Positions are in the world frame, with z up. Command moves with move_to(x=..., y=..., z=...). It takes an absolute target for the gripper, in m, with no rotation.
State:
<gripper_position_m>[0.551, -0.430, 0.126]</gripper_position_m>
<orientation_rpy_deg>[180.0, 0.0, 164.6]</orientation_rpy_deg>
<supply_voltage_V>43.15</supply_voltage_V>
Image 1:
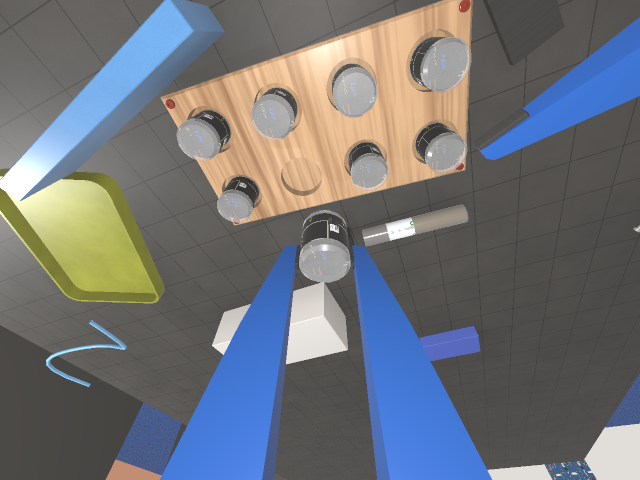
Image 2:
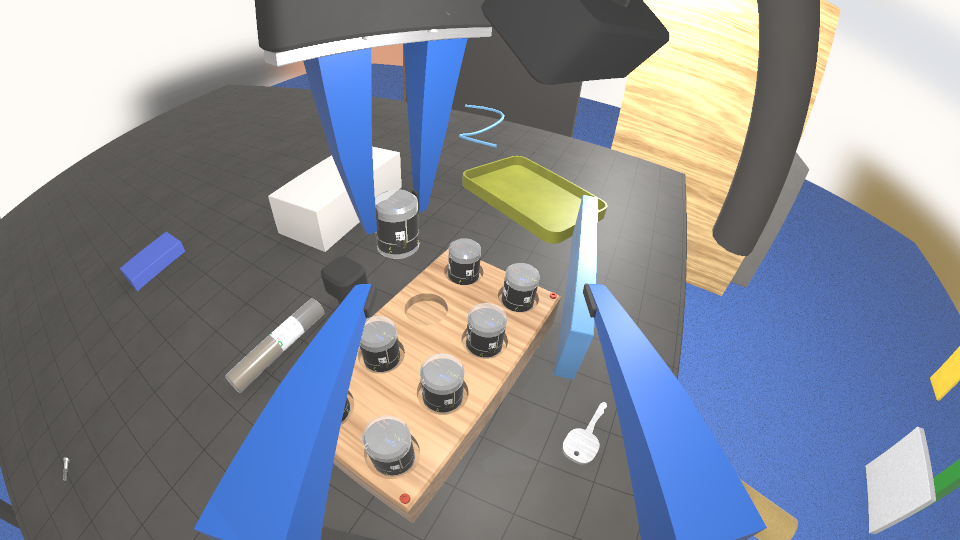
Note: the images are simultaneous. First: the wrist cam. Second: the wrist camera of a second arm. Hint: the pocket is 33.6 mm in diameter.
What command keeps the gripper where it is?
move_to(x=0.551, y=-0.430, z=0.126)

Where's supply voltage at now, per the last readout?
43.15 V
